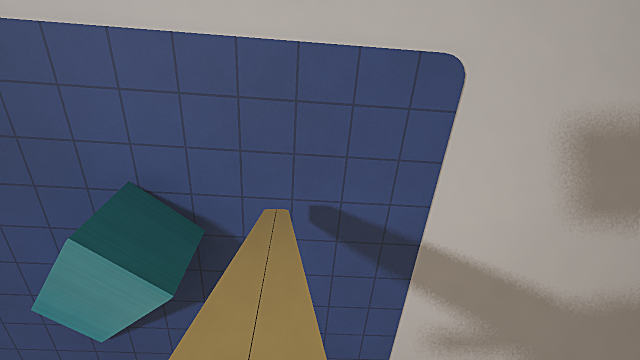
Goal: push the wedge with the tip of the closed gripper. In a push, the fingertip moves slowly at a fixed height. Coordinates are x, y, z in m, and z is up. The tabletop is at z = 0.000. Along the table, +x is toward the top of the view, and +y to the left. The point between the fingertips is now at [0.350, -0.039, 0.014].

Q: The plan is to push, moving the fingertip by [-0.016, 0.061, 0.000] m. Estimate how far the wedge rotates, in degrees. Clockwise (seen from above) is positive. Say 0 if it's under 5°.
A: -15

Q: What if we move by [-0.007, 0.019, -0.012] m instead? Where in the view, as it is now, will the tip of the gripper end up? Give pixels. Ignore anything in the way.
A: [231, 213]
